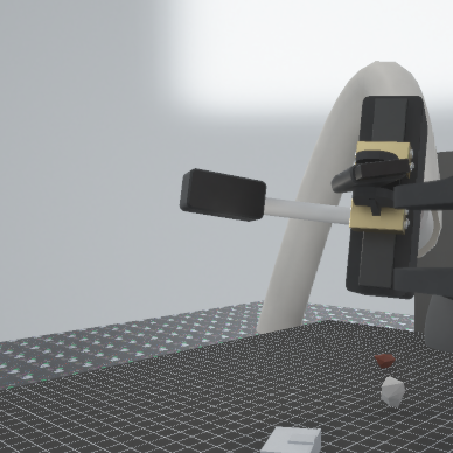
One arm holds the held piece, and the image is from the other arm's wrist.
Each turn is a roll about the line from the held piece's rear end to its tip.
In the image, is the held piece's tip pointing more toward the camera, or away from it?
Toward

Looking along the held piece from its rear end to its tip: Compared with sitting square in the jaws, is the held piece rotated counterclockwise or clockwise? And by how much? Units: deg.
Clockwise, 16°
